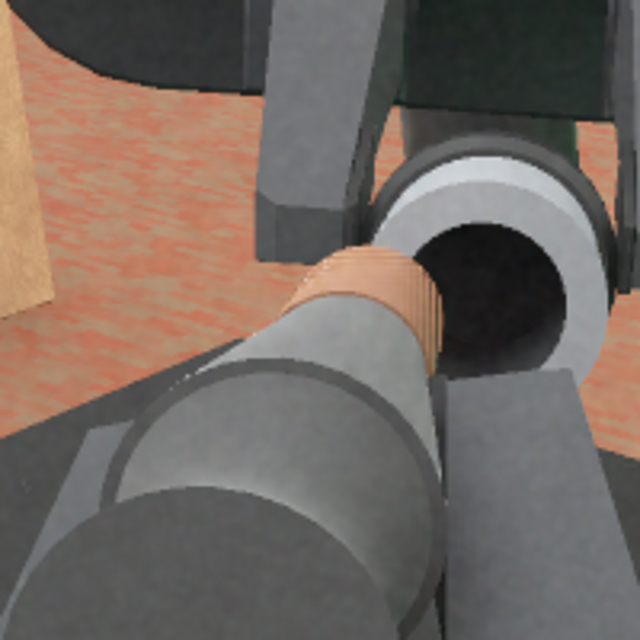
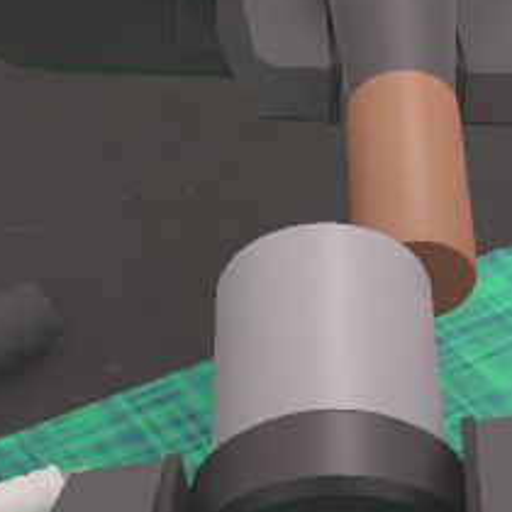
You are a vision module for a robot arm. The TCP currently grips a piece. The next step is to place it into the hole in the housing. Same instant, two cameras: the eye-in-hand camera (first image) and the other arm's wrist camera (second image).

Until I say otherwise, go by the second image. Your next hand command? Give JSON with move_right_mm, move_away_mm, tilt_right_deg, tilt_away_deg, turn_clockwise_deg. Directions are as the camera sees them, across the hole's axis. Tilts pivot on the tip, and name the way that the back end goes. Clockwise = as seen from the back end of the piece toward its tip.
{"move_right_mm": -7.4, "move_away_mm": -0.4, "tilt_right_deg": 0, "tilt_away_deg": 0, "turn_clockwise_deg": 0}
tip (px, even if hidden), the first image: [369, 319]
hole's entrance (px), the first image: [481, 307]
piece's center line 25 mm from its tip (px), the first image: [334, 394]
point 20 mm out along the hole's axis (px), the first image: [473, 362]
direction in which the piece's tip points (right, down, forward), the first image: [-0.01, -0.13, 0.99]
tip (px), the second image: [416, 282]
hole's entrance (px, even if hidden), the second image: [324, 298]
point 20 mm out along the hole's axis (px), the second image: [318, 128]
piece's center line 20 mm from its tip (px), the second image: [402, 115]
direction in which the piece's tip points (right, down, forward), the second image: [0.08, 0.75, -0.66]
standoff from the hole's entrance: 1.5 mm
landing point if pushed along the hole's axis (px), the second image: [417, 296]
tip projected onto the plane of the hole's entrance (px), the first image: [370, 315]
